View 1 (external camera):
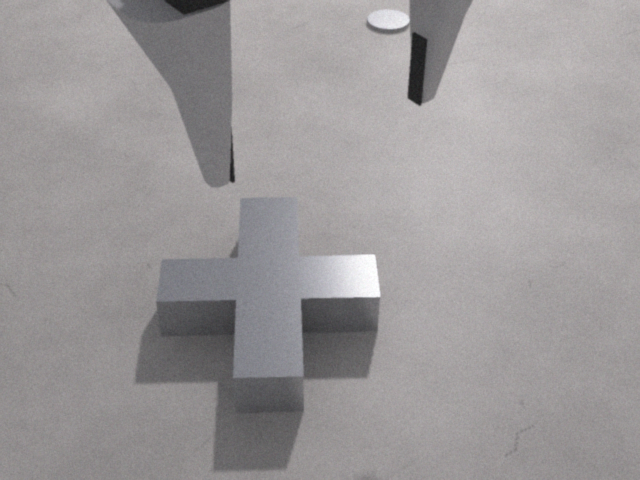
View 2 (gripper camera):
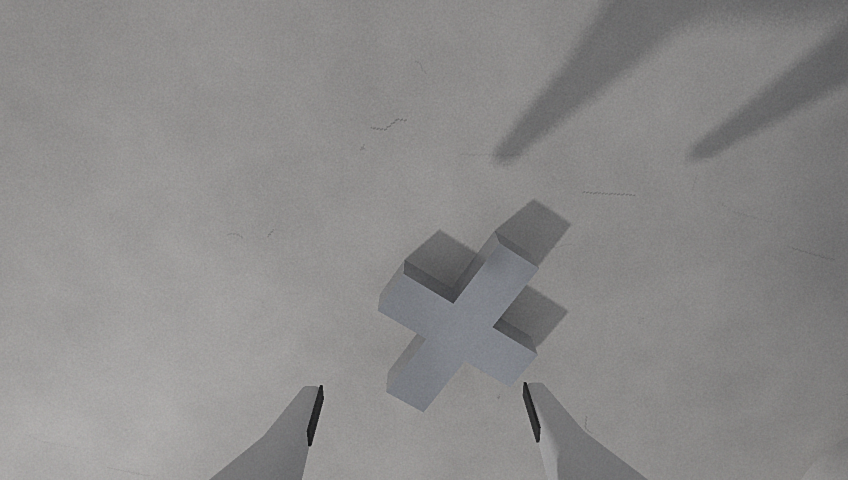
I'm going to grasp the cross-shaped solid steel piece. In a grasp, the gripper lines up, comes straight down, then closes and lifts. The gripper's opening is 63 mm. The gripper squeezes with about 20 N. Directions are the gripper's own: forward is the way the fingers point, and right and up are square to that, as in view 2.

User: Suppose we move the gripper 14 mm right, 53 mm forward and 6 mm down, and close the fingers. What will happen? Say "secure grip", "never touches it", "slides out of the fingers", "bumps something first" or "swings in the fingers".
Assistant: secure grip

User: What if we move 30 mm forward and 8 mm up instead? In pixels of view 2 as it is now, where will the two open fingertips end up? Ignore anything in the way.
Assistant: (335, 322) and (508, 320)

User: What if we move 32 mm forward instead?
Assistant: (338, 339) and (507, 336)

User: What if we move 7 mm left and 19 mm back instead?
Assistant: (285, 434) and (509, 430)

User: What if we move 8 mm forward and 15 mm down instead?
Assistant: (330, 416) and (516, 413)

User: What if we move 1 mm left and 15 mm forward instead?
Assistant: (326, 365) and (511, 362)

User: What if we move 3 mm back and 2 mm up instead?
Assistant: (321, 393) and (525, 390)

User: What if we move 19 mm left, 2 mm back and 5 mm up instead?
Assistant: (260, 382) and (464, 378)
